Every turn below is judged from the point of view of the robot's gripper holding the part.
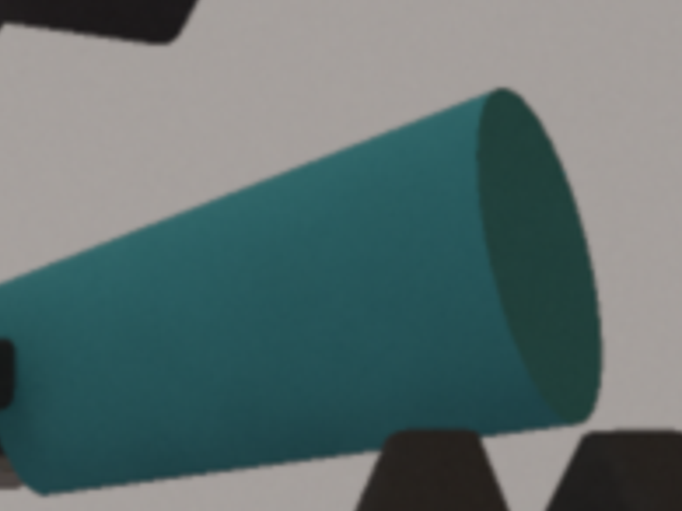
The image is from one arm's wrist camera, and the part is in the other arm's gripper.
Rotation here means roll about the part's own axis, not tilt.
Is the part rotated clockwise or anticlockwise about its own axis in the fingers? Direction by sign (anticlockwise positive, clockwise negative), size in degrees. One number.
-15

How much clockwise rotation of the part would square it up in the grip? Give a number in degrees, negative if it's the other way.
-15
